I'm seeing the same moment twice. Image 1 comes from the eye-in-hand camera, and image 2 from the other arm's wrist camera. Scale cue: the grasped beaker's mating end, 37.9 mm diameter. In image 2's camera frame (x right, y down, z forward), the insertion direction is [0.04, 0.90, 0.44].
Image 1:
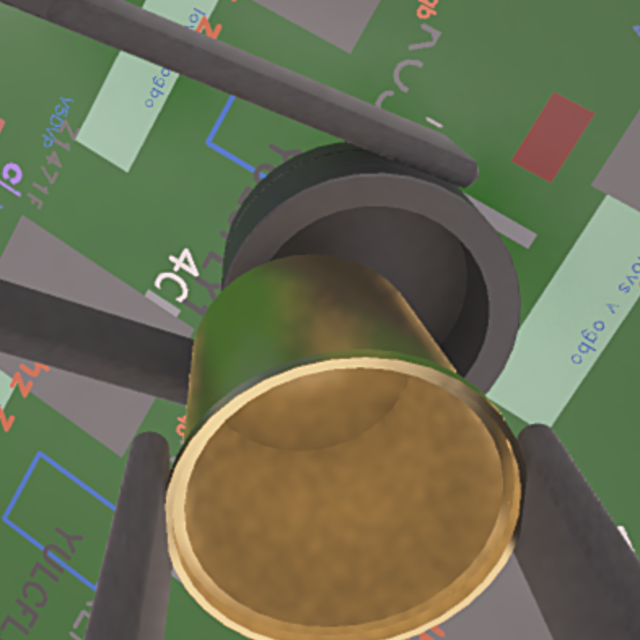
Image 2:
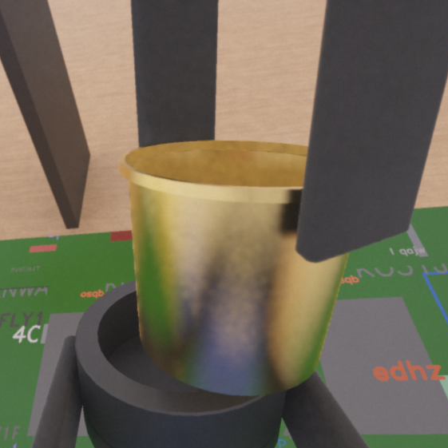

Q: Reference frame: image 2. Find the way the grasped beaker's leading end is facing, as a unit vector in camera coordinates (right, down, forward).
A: [0.01, 0.93, 0.36]

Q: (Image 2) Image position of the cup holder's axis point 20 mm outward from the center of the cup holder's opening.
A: (181, 255)

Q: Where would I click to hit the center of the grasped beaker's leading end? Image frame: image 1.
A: (306, 358)

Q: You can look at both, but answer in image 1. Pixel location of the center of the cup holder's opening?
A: (370, 319)

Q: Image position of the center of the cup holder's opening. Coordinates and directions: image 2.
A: (180, 328)

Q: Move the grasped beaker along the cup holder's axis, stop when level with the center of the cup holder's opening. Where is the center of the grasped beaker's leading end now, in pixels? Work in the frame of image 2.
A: (225, 350)

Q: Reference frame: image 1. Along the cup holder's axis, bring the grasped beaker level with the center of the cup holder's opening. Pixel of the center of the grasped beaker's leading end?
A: (304, 347)

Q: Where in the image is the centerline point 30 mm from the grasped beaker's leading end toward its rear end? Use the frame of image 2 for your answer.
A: (237, 203)

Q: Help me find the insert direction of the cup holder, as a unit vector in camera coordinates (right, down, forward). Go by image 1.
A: [0.01, -0.32, 0.95]

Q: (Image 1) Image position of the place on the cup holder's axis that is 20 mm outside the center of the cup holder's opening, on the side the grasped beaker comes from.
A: (388, 375)

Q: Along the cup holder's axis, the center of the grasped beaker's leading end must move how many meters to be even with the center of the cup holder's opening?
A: 0.0042 m

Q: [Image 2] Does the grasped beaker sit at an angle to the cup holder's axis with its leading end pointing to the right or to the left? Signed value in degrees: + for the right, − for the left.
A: -1

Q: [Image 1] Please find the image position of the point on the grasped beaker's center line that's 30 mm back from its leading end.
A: (335, 471)

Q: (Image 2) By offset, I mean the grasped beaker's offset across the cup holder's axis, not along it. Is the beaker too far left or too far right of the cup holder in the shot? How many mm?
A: Right, 10.4 mm

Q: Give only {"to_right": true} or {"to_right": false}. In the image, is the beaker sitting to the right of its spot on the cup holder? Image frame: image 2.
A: {"to_right": true}

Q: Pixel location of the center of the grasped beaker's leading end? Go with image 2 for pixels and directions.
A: (226, 335)

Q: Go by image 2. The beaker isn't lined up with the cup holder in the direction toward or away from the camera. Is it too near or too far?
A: Too near

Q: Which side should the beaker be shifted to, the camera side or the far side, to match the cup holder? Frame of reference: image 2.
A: The far side, 6.3 mm.

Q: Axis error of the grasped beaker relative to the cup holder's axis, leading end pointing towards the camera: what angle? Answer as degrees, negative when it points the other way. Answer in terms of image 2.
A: 6

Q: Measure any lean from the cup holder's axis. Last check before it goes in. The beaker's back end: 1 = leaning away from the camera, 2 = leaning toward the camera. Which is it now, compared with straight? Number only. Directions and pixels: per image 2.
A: 1

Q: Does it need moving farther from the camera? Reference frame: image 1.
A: No.

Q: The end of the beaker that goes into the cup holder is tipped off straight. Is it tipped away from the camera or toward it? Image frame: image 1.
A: toward
